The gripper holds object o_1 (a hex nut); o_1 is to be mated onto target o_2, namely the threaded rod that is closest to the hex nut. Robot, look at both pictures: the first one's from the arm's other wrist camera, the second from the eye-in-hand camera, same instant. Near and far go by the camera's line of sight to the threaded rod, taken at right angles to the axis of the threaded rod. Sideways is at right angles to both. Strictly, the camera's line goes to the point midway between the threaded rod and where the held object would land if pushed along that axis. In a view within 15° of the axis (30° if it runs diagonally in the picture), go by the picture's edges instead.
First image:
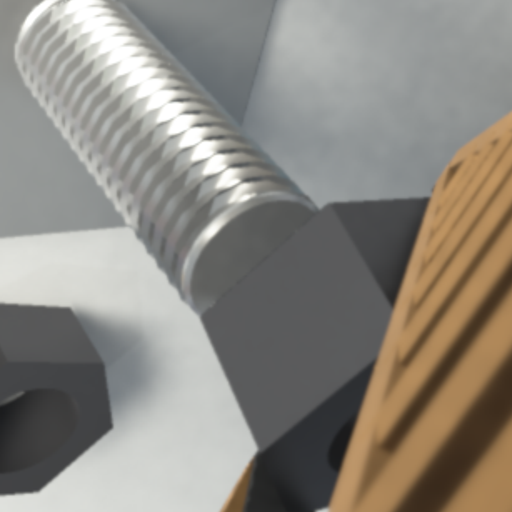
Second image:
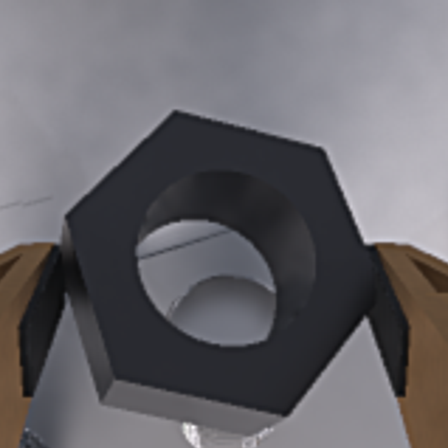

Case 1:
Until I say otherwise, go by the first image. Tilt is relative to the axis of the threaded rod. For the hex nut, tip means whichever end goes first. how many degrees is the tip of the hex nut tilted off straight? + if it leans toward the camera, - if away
+5°

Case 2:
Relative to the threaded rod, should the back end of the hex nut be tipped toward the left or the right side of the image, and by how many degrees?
Toward the right side, 11 degrees

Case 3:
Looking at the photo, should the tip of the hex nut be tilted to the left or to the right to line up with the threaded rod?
To the left.

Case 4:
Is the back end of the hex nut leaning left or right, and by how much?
Left, 11°

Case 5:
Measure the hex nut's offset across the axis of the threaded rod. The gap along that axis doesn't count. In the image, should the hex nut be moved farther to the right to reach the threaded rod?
No

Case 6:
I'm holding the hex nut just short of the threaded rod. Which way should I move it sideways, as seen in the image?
Left.
